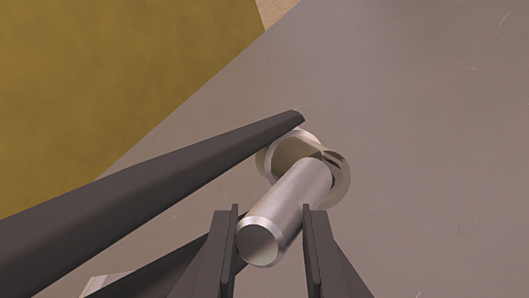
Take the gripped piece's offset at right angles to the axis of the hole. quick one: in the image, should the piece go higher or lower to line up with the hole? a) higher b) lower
b

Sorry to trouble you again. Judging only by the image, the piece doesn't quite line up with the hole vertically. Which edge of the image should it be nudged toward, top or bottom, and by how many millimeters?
Bottom, 2 mm

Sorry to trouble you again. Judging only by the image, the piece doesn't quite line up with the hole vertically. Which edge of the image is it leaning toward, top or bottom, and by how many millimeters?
Top, 2 mm

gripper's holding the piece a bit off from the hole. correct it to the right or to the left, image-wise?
to the right

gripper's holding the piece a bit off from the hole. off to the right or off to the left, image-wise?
to the left

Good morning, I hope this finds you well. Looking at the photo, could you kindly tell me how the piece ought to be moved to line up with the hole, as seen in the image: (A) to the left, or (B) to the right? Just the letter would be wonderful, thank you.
B

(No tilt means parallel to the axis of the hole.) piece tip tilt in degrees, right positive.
40

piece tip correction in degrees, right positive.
-40

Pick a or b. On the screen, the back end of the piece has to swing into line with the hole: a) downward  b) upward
b

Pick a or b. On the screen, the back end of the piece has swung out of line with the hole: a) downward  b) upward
a

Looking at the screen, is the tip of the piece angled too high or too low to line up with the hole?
Too high
